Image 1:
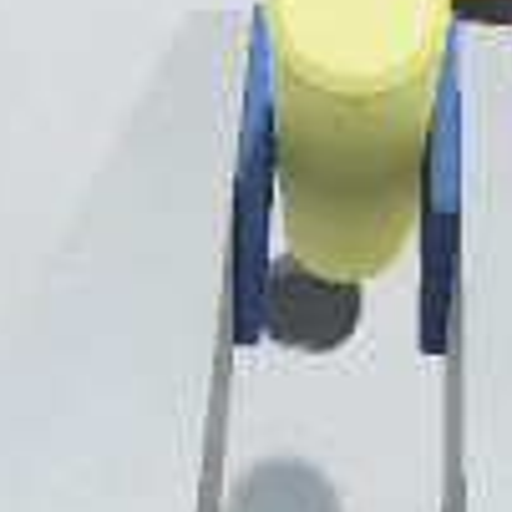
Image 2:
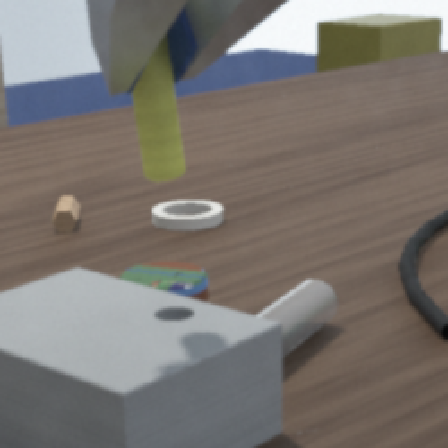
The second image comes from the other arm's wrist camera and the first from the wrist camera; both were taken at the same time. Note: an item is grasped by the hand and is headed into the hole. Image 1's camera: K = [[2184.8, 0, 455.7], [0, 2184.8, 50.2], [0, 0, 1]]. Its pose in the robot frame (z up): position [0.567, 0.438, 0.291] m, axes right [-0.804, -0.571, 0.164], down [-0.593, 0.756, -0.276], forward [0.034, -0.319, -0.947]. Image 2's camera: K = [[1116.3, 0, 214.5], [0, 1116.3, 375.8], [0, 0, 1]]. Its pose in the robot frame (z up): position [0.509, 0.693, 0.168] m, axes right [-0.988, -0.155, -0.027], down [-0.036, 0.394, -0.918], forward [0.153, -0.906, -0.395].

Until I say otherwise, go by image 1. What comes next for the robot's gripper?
Tilt the item's rear end 6° right, pivoting on its leading end. Shift the item 1 mm right. Then push it straight in.
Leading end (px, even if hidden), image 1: (346, 221)
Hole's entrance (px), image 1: (308, 300)
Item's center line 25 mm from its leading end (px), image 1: (349, 156)
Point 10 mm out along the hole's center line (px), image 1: (318, 284)
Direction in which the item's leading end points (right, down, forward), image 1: [-0.06, 0.28, 0.96]
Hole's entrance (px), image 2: (174, 313)
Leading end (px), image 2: (165, 176)
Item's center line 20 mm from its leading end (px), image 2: (154, 104)
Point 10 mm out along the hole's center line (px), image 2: (172, 281)
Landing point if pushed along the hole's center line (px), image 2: (171, 314)
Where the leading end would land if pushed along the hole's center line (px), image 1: (302, 297)
